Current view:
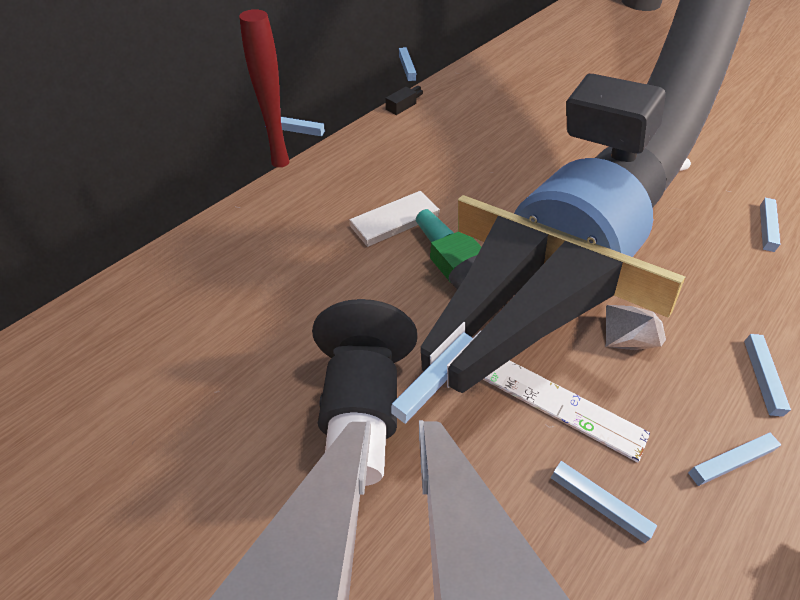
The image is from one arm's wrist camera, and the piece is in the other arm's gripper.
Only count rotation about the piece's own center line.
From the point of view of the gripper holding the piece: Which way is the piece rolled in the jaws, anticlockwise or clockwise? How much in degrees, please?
anticlockwise, 9°
